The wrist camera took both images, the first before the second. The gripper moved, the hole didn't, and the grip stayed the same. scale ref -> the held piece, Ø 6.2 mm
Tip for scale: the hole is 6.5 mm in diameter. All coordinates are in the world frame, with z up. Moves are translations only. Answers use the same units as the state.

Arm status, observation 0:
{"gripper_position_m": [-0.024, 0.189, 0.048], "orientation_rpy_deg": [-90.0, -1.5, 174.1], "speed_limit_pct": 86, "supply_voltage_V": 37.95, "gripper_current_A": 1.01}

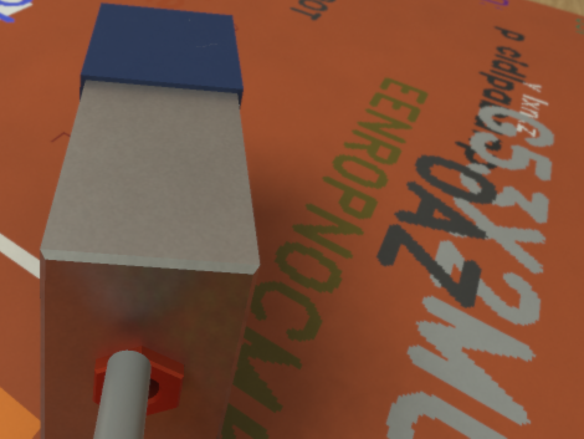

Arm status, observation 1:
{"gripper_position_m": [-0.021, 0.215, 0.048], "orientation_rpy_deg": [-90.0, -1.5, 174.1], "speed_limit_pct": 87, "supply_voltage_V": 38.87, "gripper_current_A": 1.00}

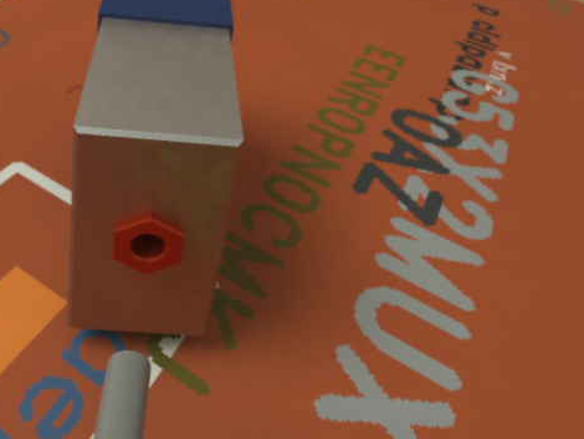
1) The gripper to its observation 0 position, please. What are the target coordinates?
[-0.024, 0.189, 0.048]
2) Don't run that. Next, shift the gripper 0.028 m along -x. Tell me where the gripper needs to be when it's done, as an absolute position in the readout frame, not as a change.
[-0.049, 0.215, 0.048]
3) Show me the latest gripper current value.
1.00 A
